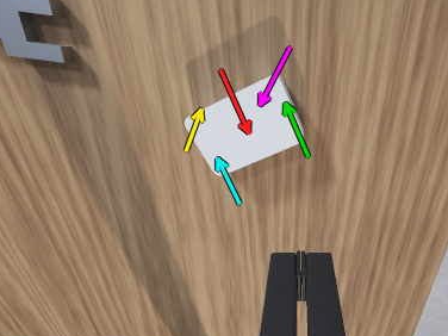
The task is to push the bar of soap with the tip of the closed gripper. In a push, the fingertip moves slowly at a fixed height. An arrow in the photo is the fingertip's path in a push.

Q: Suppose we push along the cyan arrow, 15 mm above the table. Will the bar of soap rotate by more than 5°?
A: Yes
